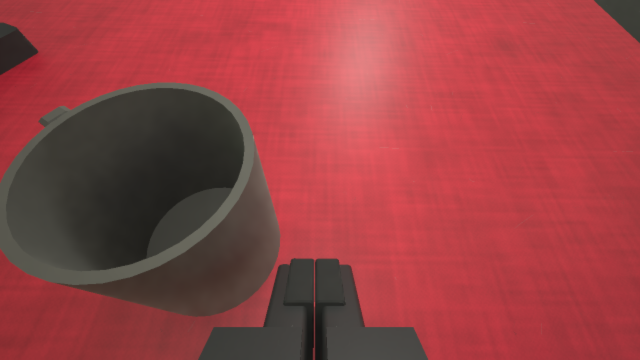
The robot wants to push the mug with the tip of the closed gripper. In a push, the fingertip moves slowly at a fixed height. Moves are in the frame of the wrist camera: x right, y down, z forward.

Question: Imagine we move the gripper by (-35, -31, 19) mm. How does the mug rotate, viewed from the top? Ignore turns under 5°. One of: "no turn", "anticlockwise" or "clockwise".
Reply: anticlockwise

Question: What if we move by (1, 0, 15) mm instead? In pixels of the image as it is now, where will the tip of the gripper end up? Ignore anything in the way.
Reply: (318, 275)

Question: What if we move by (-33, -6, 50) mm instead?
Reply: (257, 242)

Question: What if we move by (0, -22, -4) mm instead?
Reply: (314, 233)

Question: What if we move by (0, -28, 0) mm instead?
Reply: (314, 214)

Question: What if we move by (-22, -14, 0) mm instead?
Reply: (254, 250)

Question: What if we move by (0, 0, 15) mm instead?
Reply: (315, 275)
